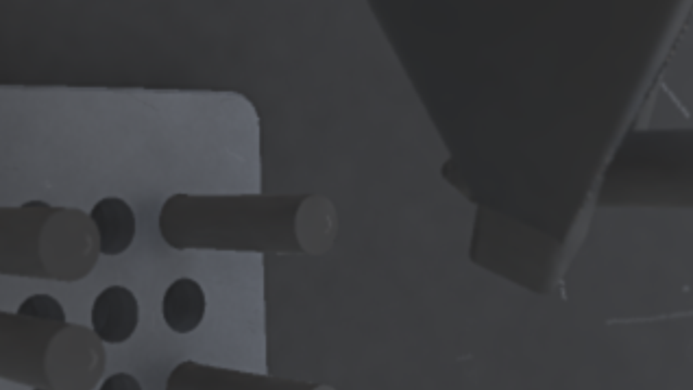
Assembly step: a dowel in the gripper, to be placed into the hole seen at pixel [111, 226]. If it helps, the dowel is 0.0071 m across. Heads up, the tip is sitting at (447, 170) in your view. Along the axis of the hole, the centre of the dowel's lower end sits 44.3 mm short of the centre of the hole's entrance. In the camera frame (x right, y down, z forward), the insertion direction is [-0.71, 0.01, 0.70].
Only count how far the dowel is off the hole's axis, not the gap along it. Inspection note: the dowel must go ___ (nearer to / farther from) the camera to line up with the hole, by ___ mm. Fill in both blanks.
Nearer to, 10.9 mm
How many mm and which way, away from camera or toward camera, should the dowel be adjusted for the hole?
10.9 mm toward the camera.
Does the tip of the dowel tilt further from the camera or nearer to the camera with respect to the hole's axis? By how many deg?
0 deg
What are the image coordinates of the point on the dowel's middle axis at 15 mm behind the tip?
(570, 169)
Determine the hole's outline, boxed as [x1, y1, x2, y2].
[87, 196, 135, 255]
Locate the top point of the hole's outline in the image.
(112, 196)
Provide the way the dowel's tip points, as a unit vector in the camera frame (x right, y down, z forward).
[-0.71, 0.00, 0.71]
